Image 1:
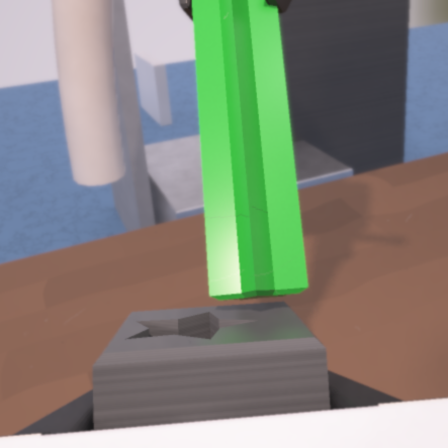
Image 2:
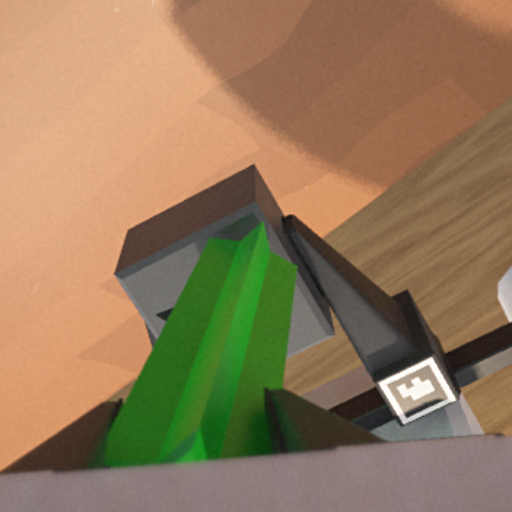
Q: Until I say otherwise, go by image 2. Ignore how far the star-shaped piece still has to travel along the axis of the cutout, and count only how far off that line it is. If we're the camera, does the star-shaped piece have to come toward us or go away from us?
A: away from us
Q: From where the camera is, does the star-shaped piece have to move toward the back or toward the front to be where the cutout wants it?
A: back
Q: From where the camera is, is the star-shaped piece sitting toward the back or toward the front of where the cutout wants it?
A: front
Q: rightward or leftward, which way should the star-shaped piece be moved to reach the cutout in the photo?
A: leftward
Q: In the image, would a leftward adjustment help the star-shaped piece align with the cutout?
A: Yes
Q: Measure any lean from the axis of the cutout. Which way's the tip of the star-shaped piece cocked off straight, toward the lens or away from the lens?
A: Away
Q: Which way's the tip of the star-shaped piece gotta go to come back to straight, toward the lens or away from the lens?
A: Toward
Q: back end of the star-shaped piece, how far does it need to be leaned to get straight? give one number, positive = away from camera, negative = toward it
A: +9.6°
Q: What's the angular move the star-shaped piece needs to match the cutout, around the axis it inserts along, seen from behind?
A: 27.1 degrees counterclockwise
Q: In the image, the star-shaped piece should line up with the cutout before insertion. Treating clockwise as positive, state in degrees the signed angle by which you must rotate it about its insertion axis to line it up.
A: -27.1°
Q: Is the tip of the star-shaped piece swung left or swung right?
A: It's swung right.
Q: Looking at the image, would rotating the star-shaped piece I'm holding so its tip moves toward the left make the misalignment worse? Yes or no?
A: No
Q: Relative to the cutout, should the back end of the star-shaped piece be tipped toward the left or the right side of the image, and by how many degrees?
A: Toward the right side, 6.4 degrees
